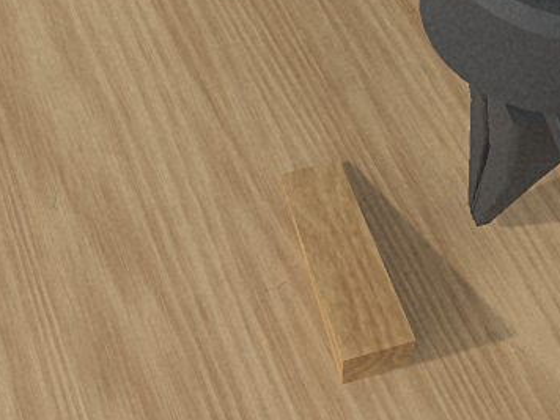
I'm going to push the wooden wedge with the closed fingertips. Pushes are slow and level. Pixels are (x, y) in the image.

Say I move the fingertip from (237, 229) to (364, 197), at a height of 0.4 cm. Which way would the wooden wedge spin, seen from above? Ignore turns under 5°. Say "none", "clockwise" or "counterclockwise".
clockwise
